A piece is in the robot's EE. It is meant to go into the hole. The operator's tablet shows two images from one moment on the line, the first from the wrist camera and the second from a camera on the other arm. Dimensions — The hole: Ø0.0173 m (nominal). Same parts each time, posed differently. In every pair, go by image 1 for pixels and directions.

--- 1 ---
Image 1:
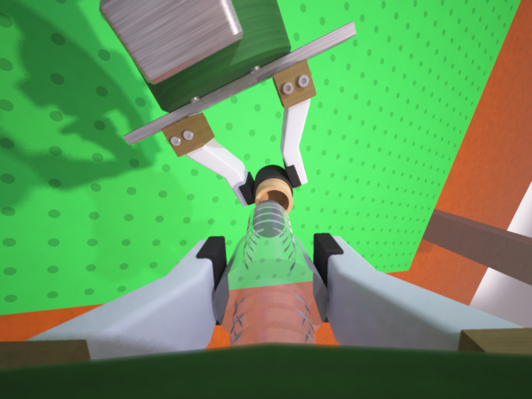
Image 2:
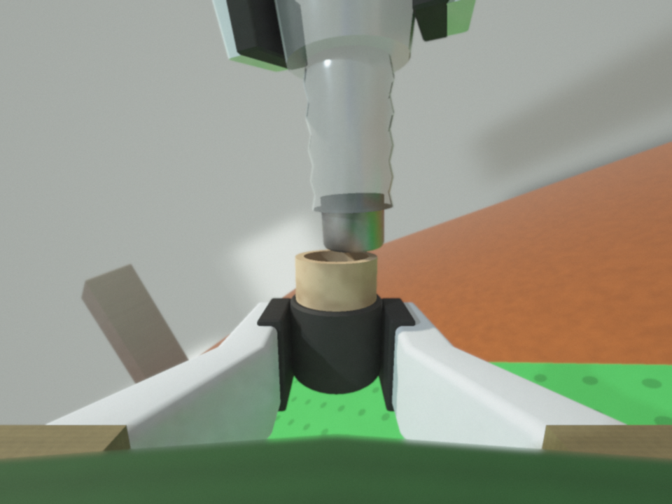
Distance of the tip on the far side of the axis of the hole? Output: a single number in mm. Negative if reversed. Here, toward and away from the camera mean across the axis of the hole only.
4.4
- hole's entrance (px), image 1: (274, 203)
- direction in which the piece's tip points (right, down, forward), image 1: [0.00, -0.35, 0.94]

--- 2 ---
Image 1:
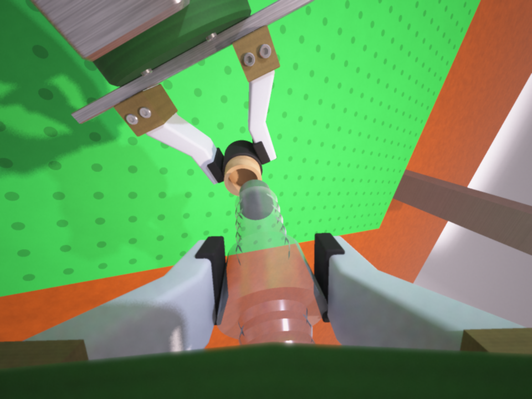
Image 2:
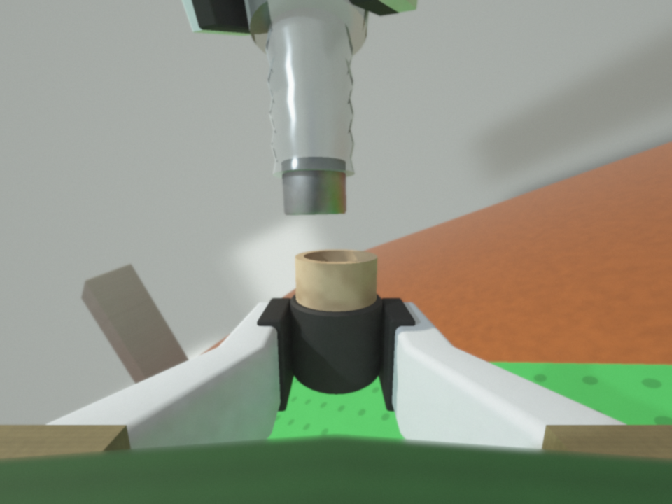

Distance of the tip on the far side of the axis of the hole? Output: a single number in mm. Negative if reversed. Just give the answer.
0.1
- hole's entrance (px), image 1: (243, 181)
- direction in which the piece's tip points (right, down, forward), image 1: [-0.13, -0.60, 0.79]

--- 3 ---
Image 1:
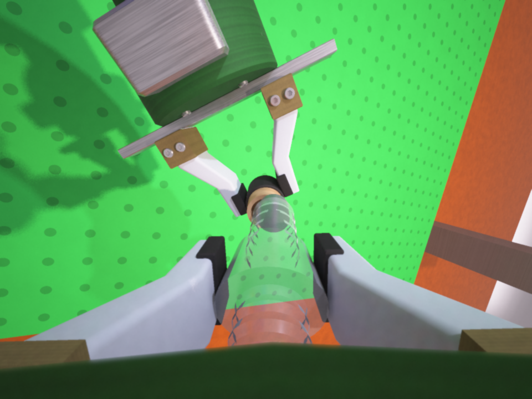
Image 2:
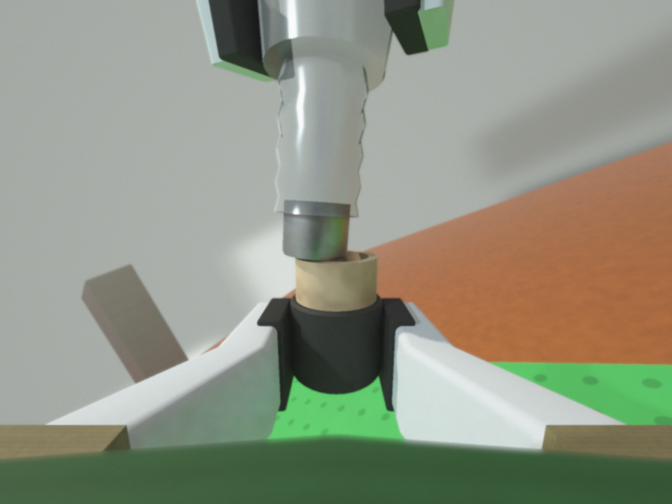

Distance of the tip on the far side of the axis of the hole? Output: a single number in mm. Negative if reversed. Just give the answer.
-3.5
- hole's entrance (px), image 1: (265, 212)
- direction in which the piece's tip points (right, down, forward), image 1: [0.04, -0.42, 0.90]

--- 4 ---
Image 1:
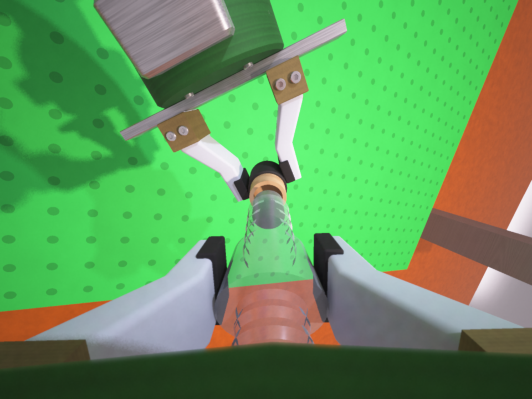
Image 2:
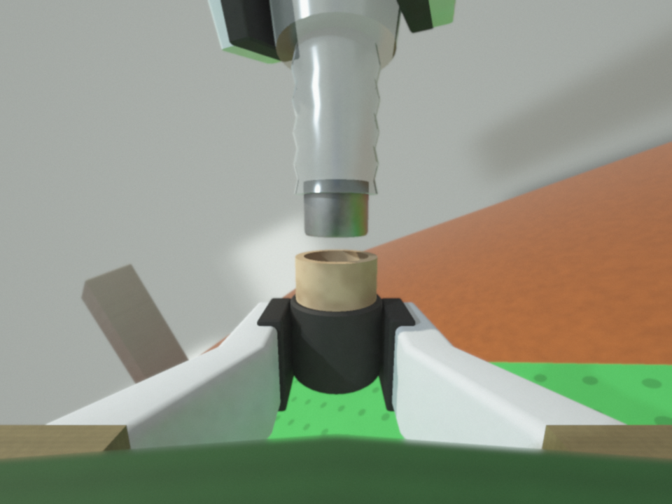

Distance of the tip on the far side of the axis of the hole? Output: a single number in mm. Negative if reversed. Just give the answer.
0.0
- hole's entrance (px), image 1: (267, 198)
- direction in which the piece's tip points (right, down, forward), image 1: [-0.01, -0.47, 0.88]

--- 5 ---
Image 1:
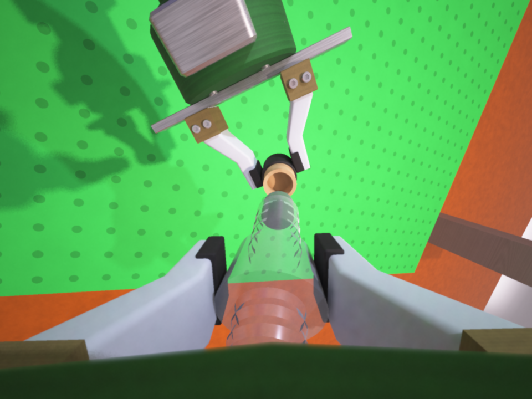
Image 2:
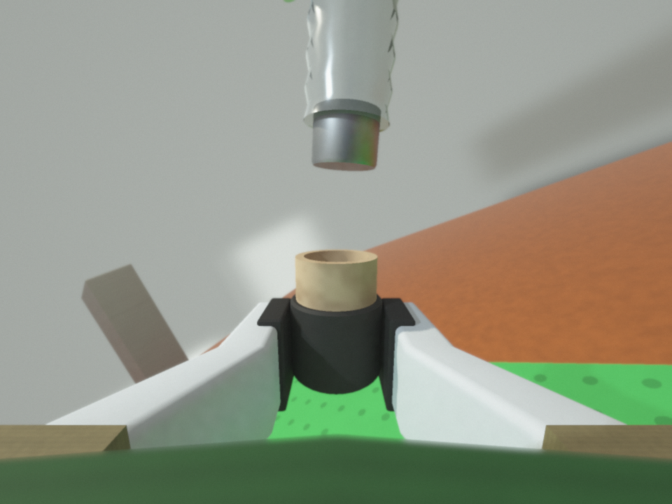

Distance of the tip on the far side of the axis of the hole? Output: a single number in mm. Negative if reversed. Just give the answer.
1.4
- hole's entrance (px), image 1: (279, 184)
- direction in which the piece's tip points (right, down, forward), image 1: [0.09, -0.46, 0.88]
